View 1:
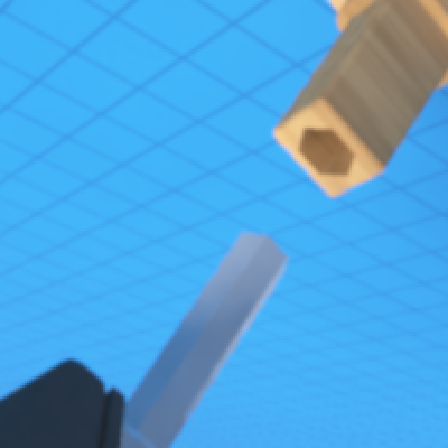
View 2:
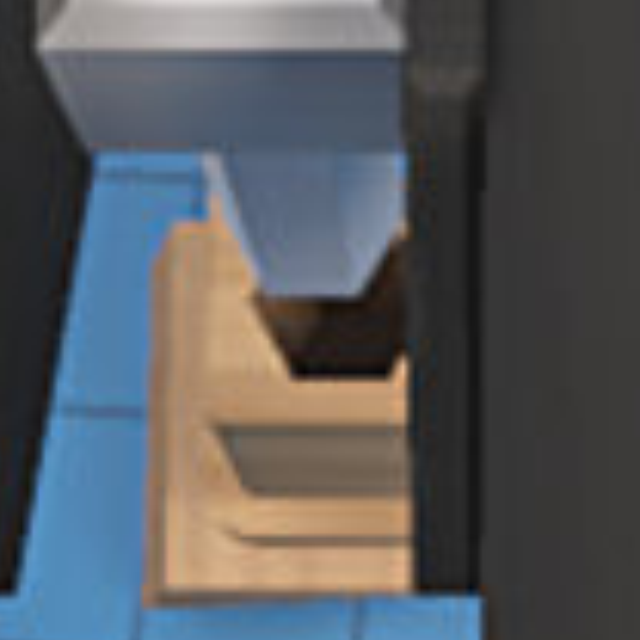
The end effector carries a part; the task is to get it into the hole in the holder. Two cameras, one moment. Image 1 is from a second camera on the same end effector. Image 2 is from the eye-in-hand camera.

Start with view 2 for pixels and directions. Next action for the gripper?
It's lined up and straight, so slide it straight in.
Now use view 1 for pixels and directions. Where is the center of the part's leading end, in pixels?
[263, 252]
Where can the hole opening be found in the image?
[326, 152]
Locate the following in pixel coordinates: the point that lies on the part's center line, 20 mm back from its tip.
[182, 373]
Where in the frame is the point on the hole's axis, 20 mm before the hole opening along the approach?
[251, 263]
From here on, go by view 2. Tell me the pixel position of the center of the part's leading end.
[312, 215]
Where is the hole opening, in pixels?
[342, 300]
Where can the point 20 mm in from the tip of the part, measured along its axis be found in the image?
[282, 89]
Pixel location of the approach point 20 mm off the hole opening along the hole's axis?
[320, 199]
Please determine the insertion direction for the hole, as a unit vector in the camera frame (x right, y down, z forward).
[0.00, 0.26, 0.96]
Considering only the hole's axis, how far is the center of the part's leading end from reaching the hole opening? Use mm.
18 mm
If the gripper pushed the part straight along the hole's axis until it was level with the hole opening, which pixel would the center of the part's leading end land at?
[333, 303]
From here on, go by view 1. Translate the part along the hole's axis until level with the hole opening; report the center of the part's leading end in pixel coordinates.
[328, 154]
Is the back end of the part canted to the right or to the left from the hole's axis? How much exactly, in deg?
0°
